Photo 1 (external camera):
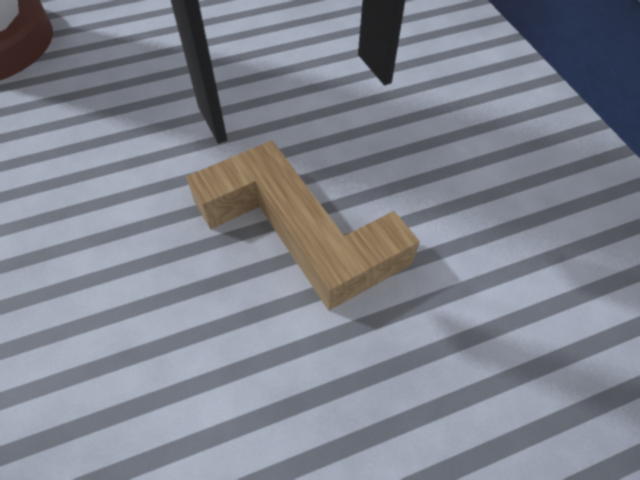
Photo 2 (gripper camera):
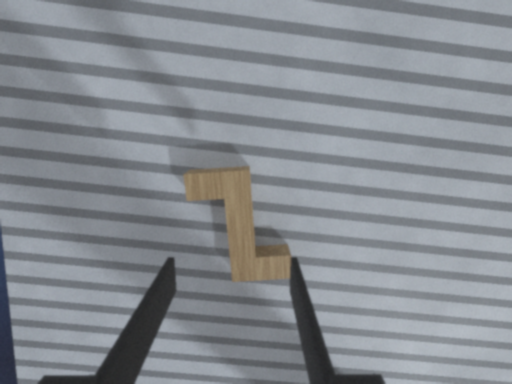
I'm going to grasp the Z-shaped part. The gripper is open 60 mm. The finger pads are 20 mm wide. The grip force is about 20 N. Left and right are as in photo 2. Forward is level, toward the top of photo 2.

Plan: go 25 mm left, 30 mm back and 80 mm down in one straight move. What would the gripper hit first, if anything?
The Z-shaped part
